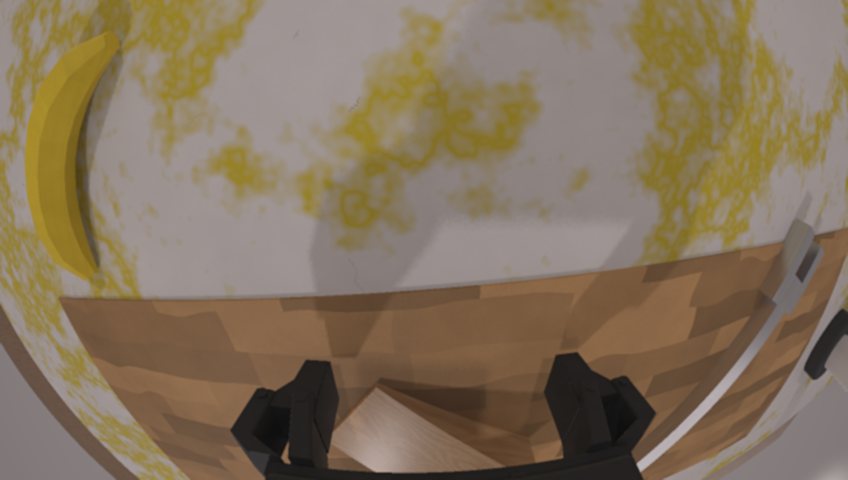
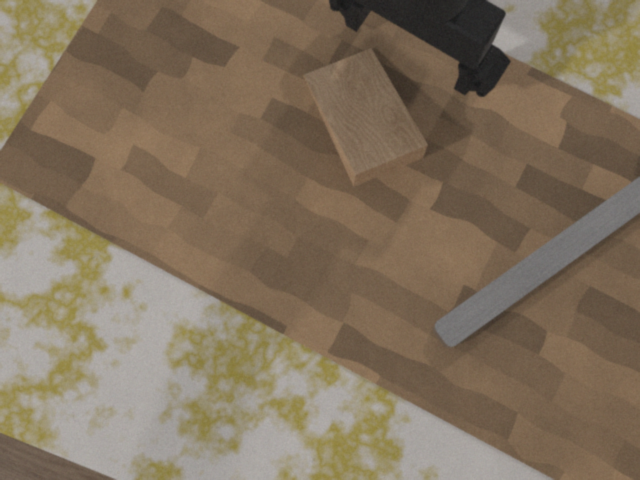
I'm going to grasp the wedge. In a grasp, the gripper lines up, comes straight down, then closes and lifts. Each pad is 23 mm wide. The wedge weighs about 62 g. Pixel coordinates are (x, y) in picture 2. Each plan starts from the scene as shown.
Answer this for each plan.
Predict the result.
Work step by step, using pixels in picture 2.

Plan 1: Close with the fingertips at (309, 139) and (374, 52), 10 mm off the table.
Way in: clear.
The fingers overlap it by 9 mm from their tips.
They meet a corner or a slope.
That's too steep for friction to hold.
Answer: It slips out of the fingers as they lift.

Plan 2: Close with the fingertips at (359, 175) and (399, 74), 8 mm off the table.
Way in: a finger hits the wedge at (365, 168).
Answer: A finger hits the wedge on the way in.
